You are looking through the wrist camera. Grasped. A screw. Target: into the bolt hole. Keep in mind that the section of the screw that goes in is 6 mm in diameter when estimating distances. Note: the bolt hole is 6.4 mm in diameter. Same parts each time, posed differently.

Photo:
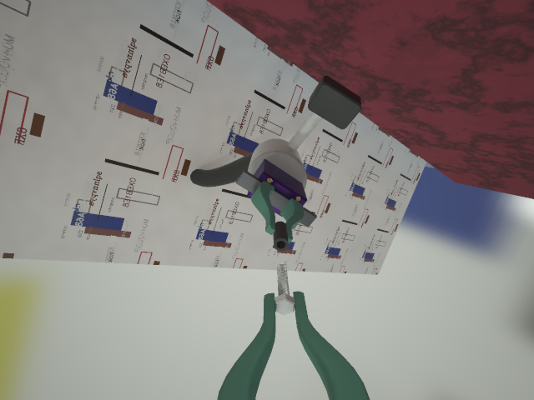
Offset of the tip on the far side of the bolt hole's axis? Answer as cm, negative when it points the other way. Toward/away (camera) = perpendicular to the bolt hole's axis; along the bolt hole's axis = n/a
-0.11
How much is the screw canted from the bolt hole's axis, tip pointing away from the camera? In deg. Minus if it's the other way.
1.0
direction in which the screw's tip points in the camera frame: [-0.01, -0.40, 0.92]

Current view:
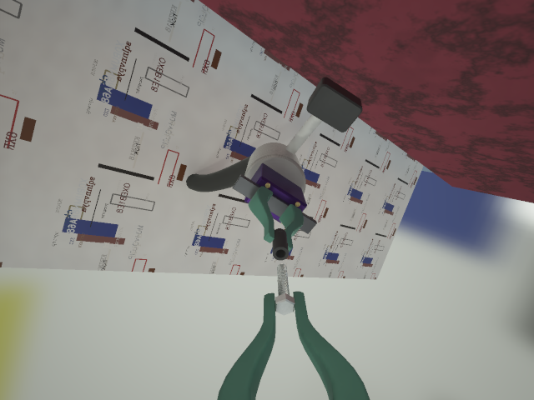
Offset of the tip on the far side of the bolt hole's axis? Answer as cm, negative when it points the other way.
0.00
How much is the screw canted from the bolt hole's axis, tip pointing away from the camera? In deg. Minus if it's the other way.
0.0
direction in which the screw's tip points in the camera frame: [-0.01, -0.40, 0.92]

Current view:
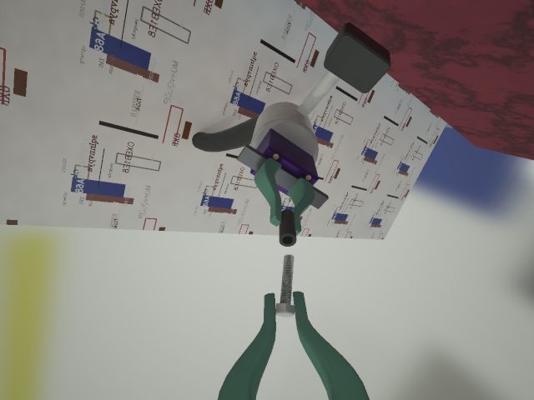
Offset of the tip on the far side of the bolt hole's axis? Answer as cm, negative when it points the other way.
0.31
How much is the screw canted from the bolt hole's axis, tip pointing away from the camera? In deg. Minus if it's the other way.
-19.7
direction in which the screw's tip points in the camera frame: [0.11, -0.80, 0.58]

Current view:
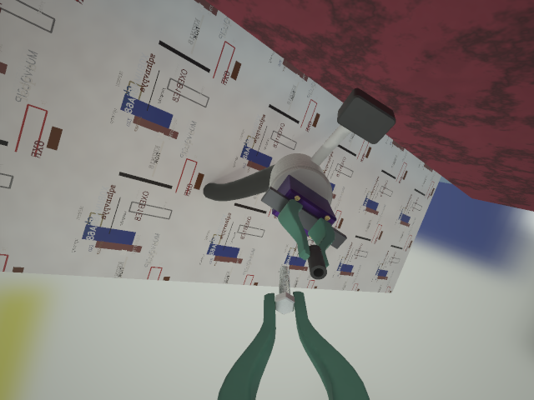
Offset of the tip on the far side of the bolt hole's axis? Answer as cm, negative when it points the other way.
-0.68
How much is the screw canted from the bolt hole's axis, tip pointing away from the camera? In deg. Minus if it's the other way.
2.8
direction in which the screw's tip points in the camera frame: [0.04, -0.33, 0.94]
